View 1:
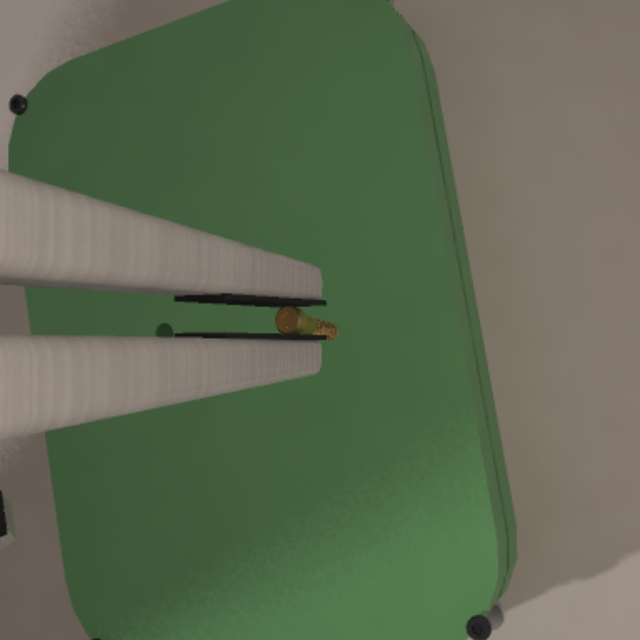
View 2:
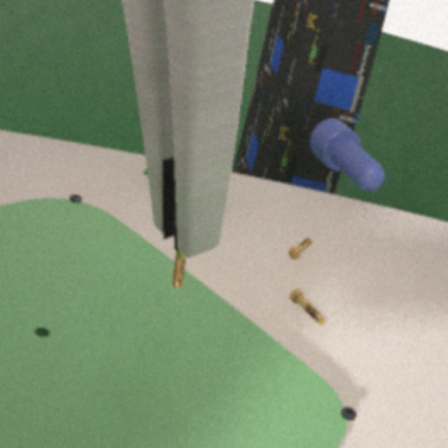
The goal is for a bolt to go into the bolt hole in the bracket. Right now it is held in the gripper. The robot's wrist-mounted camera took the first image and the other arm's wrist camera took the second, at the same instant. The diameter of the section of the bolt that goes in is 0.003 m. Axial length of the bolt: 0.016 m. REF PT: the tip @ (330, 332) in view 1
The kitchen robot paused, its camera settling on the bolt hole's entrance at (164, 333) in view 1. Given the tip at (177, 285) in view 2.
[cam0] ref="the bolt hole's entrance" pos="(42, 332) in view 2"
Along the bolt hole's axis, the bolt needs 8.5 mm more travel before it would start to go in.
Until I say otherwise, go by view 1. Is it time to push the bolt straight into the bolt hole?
Not yet. Tilt the bolt's rear end 6 deg down in the image and 4 deg toward the camera, pivoting on its tip. Move the bolt 1.5 mm down in the image and 37.9 mm away from the camera. Then push it straight in.
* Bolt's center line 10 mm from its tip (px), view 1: (303, 324)
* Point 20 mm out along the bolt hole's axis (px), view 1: (105, 331)
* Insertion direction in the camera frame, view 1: [0.43, 0.01, 0.90]
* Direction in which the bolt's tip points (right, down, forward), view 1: [0.49, 0.11, 0.86]
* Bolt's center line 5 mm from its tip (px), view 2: (179, 268)
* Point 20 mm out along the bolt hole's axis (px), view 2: (54, 262)
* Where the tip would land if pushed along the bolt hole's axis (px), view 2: (169, 311)
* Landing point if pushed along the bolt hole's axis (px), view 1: (347, 332)
